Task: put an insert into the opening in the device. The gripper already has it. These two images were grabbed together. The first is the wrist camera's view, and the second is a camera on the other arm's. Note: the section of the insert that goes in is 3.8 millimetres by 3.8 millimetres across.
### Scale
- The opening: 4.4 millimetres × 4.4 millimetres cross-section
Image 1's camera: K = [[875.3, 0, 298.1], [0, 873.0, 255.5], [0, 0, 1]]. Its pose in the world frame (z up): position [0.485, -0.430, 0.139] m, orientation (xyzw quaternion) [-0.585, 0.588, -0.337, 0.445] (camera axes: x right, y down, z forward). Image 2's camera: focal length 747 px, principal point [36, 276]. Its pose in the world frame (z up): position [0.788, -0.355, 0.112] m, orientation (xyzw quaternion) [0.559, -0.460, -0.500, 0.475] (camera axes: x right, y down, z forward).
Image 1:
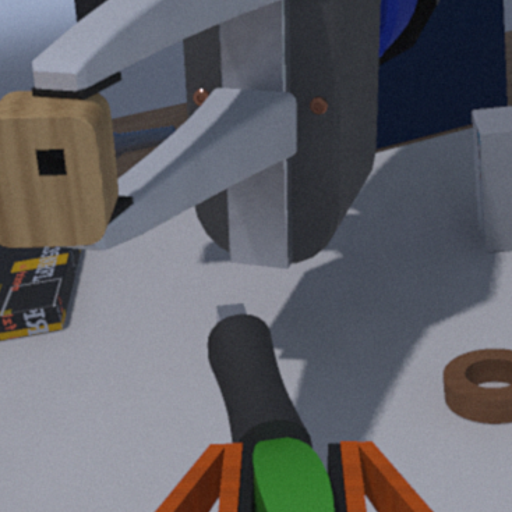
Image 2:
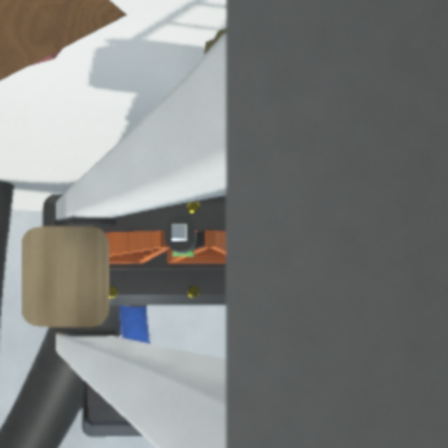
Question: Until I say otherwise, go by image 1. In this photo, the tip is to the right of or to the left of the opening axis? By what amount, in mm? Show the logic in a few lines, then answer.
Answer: Tip at [230, 315], opening at [51, 162]
Gap along the axis ≈ 23.3 mm
Pushed straight in, it lands at [231, 247]
Its miss has a component of 195.8 px right
Scale that way ≈ 6.36 px/mm
Offset = 195.8 / 6.36 = 30.8 mm
Answer: Right, 30.8 mm
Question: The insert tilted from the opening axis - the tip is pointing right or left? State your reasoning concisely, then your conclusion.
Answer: Tip at [230, 315]
30 mm back along its center line: [269, 446]
If it were straight, that would be at [227, 448]
The difference has a component of 40.0 px right
At about 8.96 px/mm, that's 40.0 / 8.96 = 4.5 mm
Its tail end leans asin(4.5 / 30) = 9° that way, so its tip points left
Answer: Left
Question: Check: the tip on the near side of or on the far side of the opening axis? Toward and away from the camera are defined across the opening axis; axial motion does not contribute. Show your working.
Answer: Tip at [230, 315], opening at [51, 162]
Gap along the axis ≈ 23.3 mm
Pushed straight in, it lands at [231, 247]
Its miss has a component of 35.4 px to the far side
Scale that way ≈ 5.76 px/mm
Offset = 35.4 / 5.76 = 6.1 mm
Answer: Far side
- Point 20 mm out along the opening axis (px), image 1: [22, 210]
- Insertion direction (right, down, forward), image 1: [-0.06, -0.42, 0.90]
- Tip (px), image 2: [179, 232]
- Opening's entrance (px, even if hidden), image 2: [75, 291]
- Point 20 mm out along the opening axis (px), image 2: [76, 290]
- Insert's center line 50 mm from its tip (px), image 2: [183, 239]
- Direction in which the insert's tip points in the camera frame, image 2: [-0.22, 0.01, -0.98]
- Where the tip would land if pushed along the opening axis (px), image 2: [191, 226]
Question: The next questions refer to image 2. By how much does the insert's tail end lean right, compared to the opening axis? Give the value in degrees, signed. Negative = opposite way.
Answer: 9
